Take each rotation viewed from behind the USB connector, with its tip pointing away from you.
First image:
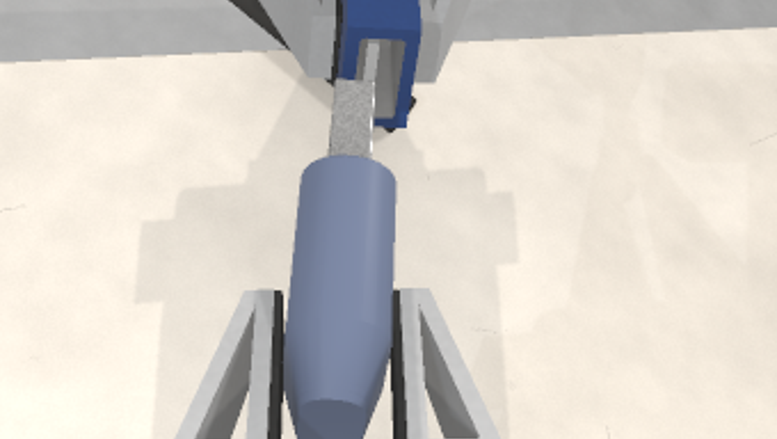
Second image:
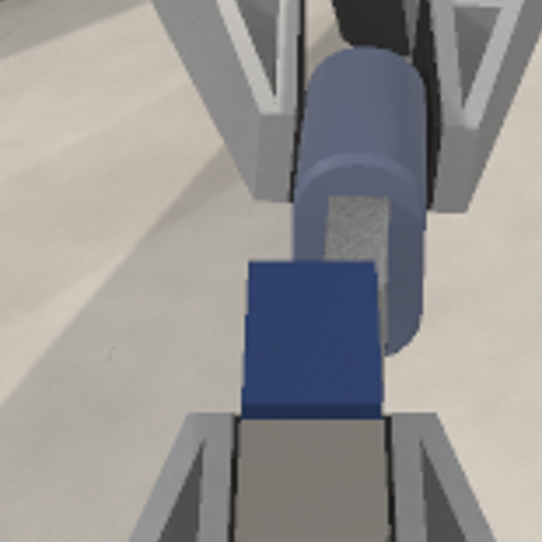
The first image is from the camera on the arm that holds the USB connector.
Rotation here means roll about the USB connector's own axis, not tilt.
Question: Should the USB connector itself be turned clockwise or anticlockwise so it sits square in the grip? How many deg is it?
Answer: Anticlockwise, 3.8°
